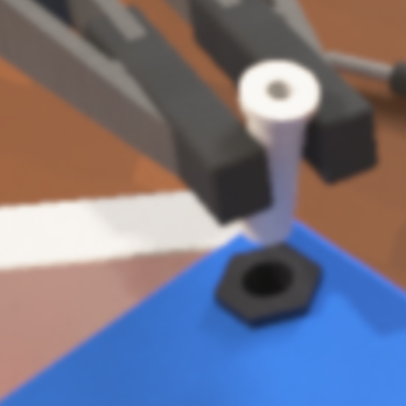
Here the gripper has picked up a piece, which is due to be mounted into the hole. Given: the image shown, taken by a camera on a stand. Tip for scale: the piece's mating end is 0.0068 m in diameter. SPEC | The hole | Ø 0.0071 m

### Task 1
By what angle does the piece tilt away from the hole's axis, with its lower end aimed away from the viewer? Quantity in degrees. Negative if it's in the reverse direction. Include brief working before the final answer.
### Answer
Lower end at (266, 224)
20 mm back along its center line: (276, 119)
If it were straight, that would be at (245, 106)
The difference has a component of 15.0 px toward the viewer
At about 5.24 px/mm, that's 15.0 / 5.24 = 2.9 mm
Its back end leans asin(2.9 / 20) = 8° that way, so its lower end points away from the viewer
Answer: 8
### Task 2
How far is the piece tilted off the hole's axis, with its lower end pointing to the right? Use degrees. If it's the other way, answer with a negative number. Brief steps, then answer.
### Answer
Lower end at (266, 224)
20 mm back along its center line: (276, 119)
If it were straight, that would be at (245, 106)
The difference has a component of 28.4 px to the right
At about 8.22 px/mm, that's 28.4 / 8.22 = 3.5 mm
Its back end leans asin(3.5 / 20) = 10° that way, so its lower end points to the left
Answer: -10
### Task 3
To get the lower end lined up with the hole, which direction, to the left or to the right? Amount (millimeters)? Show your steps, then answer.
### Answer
Lower end at (266, 224), hole at (267, 279)
Gap along the axis ≈ 9.1 mm
Pushed straight in, it lands at (275, 274)
Its miss has a component of 8.1 px to the right
Scale that way ≈ 7.74 px/mm
Offset = 8.1 / 7.74 = 1.0 mm
Answer: Left, 1.0 mm
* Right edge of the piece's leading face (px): (292, 222)
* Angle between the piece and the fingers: 105 degrees
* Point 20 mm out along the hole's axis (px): (247, 165)
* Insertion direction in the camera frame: [0.03, 0.75, 0.66]
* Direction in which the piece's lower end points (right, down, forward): [-0.17, 0.67, 0.72]
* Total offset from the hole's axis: 1.2 mm
